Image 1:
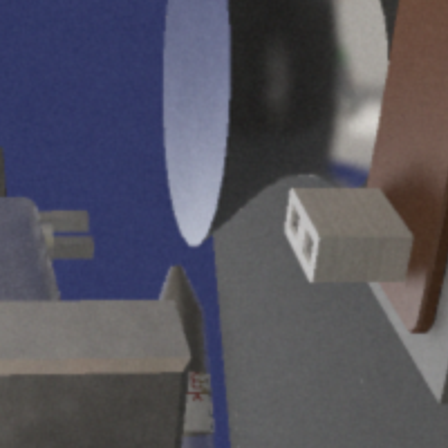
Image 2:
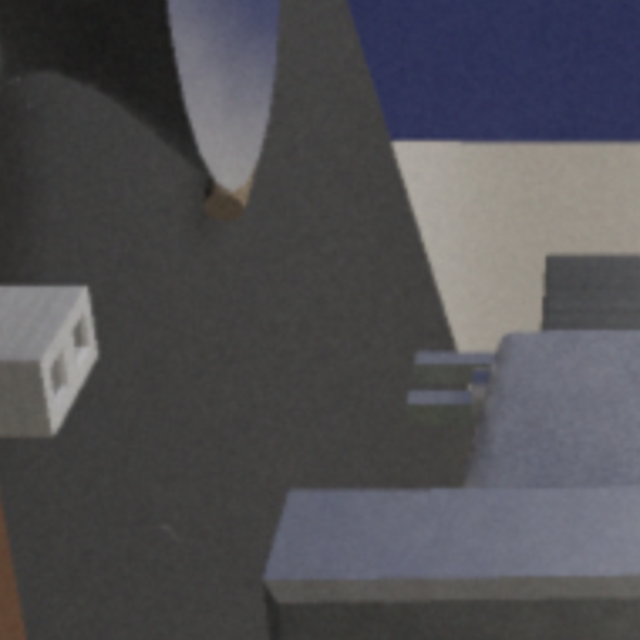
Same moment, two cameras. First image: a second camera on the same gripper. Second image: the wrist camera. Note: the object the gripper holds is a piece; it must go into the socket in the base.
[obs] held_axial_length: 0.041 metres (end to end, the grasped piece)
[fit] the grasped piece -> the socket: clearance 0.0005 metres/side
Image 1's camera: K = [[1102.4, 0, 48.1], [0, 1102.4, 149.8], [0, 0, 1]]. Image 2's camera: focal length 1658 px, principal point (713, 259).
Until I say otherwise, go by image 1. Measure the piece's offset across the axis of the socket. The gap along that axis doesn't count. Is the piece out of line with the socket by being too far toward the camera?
Yes
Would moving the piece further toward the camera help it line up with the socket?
No
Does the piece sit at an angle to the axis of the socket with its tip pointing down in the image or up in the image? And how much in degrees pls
0 degrees
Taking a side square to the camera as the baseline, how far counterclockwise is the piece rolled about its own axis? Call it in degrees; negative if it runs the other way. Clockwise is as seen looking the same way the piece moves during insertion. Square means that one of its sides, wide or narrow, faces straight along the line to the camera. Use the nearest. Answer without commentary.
-30
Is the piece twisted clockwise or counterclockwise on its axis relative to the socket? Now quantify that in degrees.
0 degrees
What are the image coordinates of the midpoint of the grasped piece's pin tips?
(90, 234)
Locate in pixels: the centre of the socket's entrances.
(301, 234)
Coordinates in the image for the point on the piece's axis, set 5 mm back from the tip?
(57, 234)
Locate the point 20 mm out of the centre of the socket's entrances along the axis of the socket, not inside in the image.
(177, 234)
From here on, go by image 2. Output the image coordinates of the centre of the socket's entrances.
(70, 358)
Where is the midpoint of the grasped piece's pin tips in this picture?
(412, 387)
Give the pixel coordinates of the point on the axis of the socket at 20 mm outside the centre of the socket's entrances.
(272, 356)
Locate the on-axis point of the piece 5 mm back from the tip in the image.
(462, 387)
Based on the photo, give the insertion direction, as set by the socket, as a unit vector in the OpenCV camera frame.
[-1.00, 0.00, -0.08]
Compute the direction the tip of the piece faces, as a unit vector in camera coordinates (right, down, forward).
[-1.00, 0.00, -0.07]
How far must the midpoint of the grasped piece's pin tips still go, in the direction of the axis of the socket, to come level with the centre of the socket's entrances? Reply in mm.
34.4 mm
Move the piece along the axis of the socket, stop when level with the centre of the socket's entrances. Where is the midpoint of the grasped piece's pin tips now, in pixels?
(64, 390)
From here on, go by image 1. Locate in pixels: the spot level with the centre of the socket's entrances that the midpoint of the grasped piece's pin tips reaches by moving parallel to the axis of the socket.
(308, 233)
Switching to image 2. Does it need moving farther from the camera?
Yes.
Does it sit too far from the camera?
No.
